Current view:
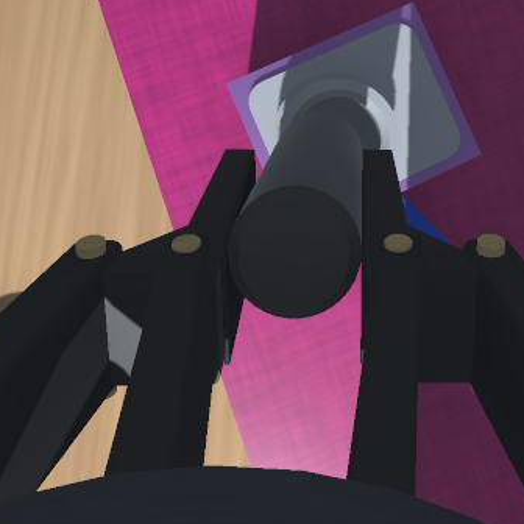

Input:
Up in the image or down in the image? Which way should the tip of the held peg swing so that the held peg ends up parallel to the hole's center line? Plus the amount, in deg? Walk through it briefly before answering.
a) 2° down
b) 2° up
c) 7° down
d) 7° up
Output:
Tip at (319, 152)
50 mm back along its center line: (307, 203)
If it were straight, that would be at (323, 172)
The difference has a component of 30.8 px down in the image
At about 5.07 px/mm, that's 30.8 / 5.07 = 6.1 mm
Its tail end leans asin(6.1 / 50) = 7° that way, so its tip points up in the image
Final answer: c

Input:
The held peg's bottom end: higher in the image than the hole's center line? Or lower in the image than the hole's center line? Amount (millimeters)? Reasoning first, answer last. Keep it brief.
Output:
Tip at (319, 152), hole at (338, 140)
Gap along the axis ≈ 1.4 mm
Pushed straight in, it lands at (319, 152)
Its miss has a component of 11.5 px down in the image
Scale that way ≈ 3.88 px/mm
Offset = 11.5 / 3.88 = 3.0 mm
Final answer: Lower, 3.0 mm

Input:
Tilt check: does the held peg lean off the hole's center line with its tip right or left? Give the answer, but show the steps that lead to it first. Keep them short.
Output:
Tip at (319, 152)
50 mm back along its center line: (307, 203)
If it were straight, that would be at (323, 172)
The difference has a component of 16.1 px left
At about 4.99 px/mm, that's 16.1 / 4.99 = 3.2 mm
Its tail end leans asin(3.2 / 50) = 4° that way, so its tip points right
Final answer: Right

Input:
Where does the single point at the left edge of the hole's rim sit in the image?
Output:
(295, 140)

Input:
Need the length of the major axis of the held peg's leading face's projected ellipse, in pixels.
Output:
70 px

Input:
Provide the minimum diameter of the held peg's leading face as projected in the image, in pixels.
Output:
69 px

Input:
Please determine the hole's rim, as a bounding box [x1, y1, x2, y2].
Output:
[295, 96, 381, 184]

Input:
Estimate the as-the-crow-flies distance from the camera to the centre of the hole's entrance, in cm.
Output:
22.7 cm

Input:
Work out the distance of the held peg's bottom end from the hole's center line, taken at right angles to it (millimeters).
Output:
5.7 mm
